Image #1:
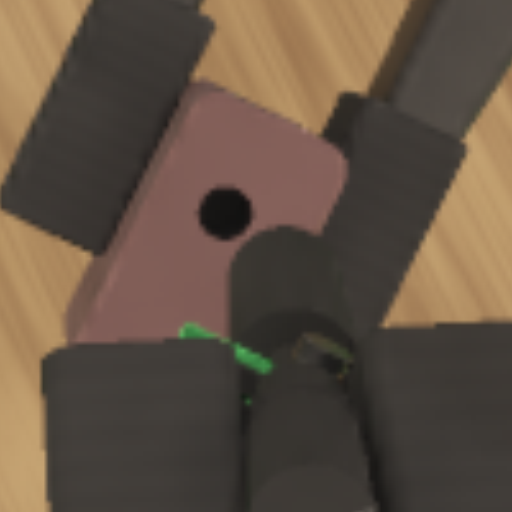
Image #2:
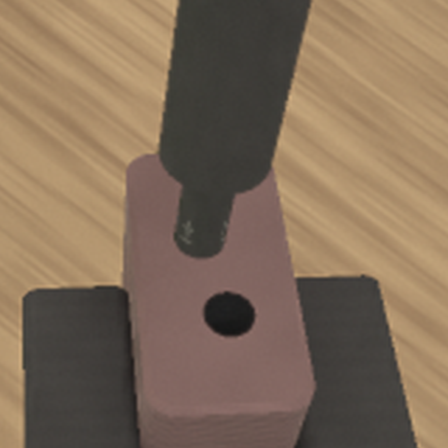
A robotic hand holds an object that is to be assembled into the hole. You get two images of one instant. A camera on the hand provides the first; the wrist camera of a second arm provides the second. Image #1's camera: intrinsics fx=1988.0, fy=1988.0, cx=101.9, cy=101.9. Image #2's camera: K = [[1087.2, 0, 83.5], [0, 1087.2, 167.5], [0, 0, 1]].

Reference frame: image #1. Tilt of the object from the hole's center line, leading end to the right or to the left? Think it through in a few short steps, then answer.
Leading end at x=281, y=252
50 mm back along its center line: x=304, y=454
If it were straight, that would be at x=398, y=388
The difference has a component of 92.6 px to the left
At about 18.52 px/mm, that's 92.6 / 18.52 = 5.0 mm
Its tail end leans asin(5.0 / 50) = 6° that way, so its leading end points to the right
Final answer: right
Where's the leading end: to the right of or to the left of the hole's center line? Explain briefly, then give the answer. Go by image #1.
Leading end at x=281, y=252, hole at x=225, y=213
Gap along the axis ≈ 12.0 mm
Pushed straight in, it lands at x=263, y=231
Its miss has a component of 38.0 px to the right
Scale that way ≈ 11.77 px/mm
Offset = 38.0 / 11.77 = 3.2 mm
Final answer: right
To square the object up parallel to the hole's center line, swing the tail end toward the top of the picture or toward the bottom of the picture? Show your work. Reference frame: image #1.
Leading end at x=281, y=252
50 mm back along its center line: x=304, y=454
If it were straight, that would be at x=398, y=388
The difference has a component of 66.2 px toward the bottom of the picture
At about 18.35 px/mm, that's 66.2 / 18.35 = 3.6 mm
Its tail end leans asin(3.6 / 50) = 4° that way, so its leading end points toward the top of the picture
Final answer: up
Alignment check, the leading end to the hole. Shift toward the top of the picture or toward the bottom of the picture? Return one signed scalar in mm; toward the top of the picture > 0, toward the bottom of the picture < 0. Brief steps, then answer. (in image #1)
Leading end at x=281, y=252, hole at x=225, y=213
Gap along the axis ≈ 12.0 mm
Pushed straight in, it lands at x=263, y=231
Its miss has a component of 18.7 px toward the bottom of the picture
Scale that way ≈ 11.73 px/mm
Offset = 18.7 / 11.73 = 1.6 mm
Final answer: 1.6
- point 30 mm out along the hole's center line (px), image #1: x=267, y=267
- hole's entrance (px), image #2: x=229, y=314
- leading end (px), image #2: x=199, y=240
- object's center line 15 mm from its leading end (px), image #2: x=224, y=101
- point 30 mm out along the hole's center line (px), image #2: x=272, y=88
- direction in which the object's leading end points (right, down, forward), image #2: [-0.05, 0.69, 0.72]
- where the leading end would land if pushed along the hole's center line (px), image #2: x=188, y=315
